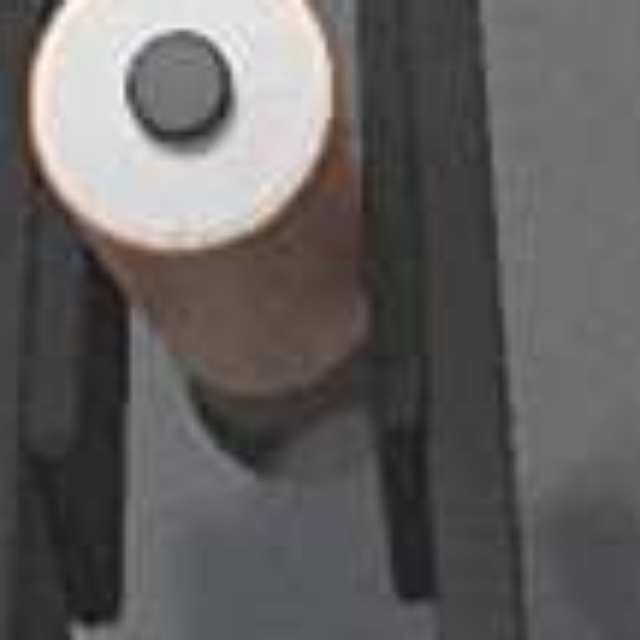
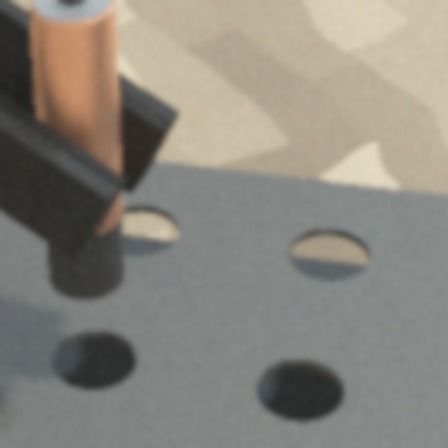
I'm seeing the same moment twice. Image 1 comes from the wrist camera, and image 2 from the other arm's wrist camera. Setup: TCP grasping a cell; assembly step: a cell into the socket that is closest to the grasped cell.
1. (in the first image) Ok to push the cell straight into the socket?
Yes. It's lined up and straight, so slide it straight in.

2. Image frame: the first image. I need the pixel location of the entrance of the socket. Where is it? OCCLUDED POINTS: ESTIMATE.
(304, 351)

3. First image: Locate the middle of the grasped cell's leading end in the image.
(281, 310)

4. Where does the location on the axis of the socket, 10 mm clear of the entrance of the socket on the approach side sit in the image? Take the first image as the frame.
(289, 318)

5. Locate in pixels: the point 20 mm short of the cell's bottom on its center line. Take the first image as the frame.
(243, 227)

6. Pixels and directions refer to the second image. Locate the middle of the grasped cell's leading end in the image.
(86, 277)

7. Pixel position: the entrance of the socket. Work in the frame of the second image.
(94, 359)

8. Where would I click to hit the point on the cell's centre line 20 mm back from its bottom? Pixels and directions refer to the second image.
(80, 160)

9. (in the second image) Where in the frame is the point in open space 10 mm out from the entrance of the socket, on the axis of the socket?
(91, 308)

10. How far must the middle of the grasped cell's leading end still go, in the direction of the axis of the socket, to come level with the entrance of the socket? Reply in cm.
1.55 cm

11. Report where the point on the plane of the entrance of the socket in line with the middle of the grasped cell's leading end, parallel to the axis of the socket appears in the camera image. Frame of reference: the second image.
(90, 358)

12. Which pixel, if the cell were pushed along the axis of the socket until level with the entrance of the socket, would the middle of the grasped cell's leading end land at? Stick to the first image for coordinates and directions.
(305, 362)

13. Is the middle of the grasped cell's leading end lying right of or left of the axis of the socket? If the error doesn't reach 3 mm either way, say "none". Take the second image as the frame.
none
